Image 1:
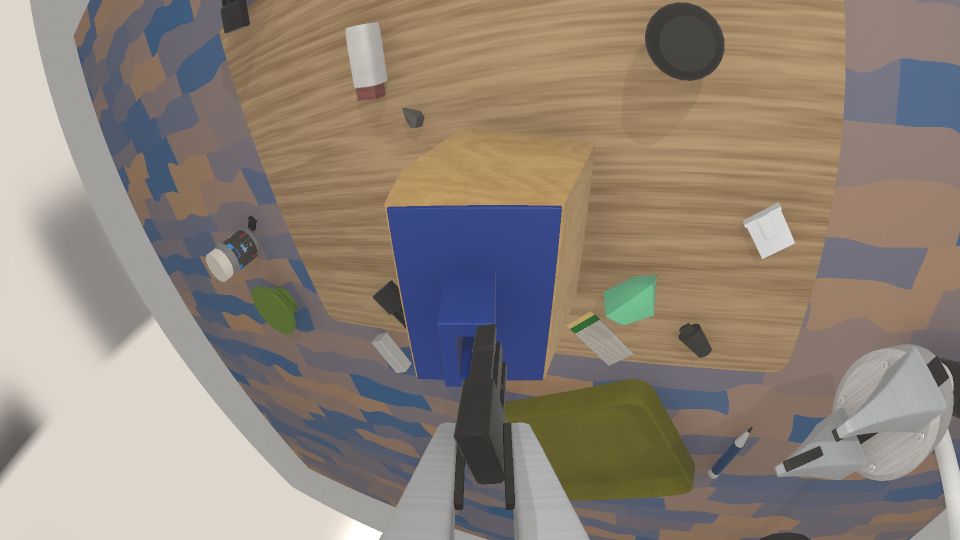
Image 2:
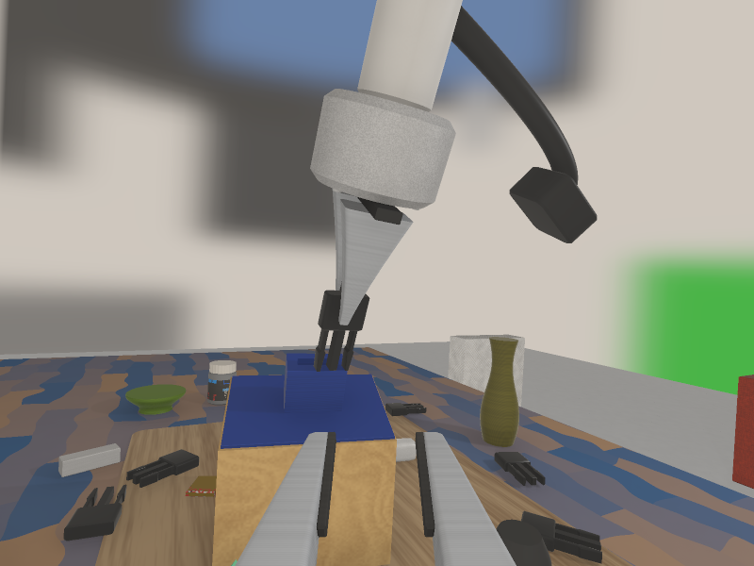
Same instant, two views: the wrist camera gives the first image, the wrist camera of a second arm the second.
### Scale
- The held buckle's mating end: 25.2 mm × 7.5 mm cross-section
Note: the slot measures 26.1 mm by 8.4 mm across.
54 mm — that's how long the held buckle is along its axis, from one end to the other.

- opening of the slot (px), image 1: (468, 358)
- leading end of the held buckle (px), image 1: (492, 347)
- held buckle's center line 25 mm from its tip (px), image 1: (487, 393)
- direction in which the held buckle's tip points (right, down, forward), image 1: [0.08, -0.52, 0.85]
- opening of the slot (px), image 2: (316, 361)
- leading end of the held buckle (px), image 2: (331, 368)
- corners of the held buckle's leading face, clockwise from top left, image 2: (313, 365), (344, 364), (348, 370), (316, 371)
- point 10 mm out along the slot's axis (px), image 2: (317, 349)
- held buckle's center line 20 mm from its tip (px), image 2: (337, 341)
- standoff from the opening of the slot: 1.5 mm
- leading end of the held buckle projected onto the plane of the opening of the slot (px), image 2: (330, 370)
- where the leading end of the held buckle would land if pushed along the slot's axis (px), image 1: (492, 344)
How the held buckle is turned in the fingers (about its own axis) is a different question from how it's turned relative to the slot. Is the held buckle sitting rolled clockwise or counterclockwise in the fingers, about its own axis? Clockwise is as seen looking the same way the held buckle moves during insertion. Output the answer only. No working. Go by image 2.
counterclockwise
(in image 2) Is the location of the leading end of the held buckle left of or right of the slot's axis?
right
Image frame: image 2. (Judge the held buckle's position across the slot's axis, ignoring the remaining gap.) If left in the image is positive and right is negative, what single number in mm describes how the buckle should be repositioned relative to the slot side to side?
+10.3 mm
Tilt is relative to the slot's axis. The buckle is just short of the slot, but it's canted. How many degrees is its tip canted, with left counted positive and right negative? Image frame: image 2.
+5°
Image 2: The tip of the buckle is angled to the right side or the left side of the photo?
It is angled to the left side.
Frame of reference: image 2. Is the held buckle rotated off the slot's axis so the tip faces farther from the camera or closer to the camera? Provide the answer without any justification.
closer
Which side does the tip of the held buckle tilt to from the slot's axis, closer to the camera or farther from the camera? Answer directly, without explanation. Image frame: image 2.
closer
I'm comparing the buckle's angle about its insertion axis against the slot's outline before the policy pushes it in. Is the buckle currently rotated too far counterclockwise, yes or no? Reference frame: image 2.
Yes.
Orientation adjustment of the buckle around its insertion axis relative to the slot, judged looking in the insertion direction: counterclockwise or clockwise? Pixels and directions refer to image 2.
clockwise
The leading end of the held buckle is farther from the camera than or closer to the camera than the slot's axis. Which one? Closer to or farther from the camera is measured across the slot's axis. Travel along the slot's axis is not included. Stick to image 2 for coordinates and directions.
closer
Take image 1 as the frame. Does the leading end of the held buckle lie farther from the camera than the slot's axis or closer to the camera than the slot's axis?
closer
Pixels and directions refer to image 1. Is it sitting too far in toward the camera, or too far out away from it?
Too far in toward the camera
